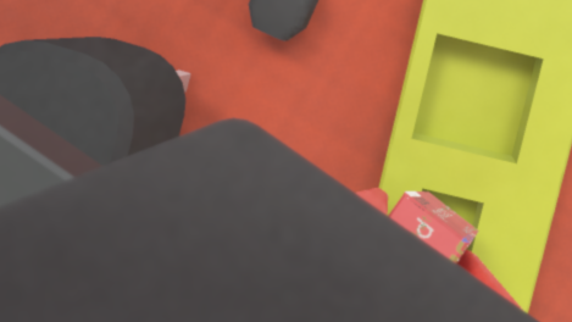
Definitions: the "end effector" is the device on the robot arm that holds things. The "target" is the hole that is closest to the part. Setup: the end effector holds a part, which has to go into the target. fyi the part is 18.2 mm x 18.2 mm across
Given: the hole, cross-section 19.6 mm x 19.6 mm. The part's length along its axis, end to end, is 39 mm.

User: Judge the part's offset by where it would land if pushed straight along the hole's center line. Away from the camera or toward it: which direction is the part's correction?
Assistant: Away from the camera.
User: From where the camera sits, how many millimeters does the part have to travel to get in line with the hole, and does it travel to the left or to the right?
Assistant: 3.4 mm, to the right
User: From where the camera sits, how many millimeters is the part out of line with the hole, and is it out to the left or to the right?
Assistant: 3.4 mm, to the left
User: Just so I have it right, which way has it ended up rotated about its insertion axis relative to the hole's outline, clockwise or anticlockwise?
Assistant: Clockwise
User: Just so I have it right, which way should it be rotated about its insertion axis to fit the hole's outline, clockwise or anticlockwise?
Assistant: Anticlockwise
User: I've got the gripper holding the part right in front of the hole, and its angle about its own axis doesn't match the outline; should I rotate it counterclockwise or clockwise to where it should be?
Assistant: Rotate it 22° counterclockwise.
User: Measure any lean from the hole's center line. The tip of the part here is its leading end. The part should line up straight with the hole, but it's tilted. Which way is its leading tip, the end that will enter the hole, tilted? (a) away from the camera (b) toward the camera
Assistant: a
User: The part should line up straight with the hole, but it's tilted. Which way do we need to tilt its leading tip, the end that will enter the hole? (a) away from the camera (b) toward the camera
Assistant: b
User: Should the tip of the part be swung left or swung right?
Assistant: It should be swung left.
